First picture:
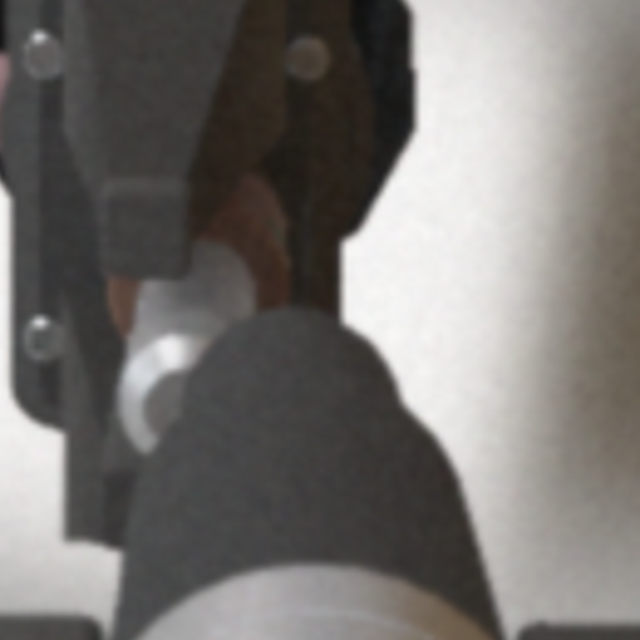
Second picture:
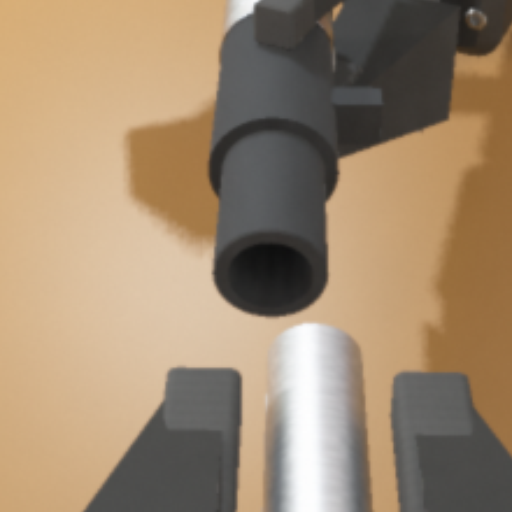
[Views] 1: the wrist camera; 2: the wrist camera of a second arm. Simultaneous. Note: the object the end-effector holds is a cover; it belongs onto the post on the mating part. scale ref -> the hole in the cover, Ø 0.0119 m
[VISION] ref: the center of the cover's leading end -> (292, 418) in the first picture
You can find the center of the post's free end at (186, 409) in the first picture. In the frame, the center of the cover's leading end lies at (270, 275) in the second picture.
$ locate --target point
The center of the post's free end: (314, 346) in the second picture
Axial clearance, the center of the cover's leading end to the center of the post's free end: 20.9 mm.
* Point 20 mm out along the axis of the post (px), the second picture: (312, 235)
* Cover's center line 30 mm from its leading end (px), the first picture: (301, 569)
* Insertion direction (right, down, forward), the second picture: [-0.03, 0.50, -0.86]
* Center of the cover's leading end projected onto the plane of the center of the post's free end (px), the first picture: (288, 342)

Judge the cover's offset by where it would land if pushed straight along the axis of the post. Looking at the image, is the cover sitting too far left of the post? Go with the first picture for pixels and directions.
No

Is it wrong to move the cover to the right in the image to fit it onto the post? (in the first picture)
Yes

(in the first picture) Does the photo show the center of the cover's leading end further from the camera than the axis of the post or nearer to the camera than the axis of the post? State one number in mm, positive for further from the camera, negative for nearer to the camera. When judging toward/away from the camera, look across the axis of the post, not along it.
-6

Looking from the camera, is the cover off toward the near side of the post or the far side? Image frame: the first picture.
Near side
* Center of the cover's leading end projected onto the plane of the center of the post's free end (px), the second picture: (266, 393)
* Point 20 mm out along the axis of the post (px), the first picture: (178, 489)
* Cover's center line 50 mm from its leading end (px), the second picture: (276, 84)

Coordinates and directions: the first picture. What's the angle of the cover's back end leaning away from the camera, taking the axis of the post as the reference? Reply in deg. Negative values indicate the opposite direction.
0
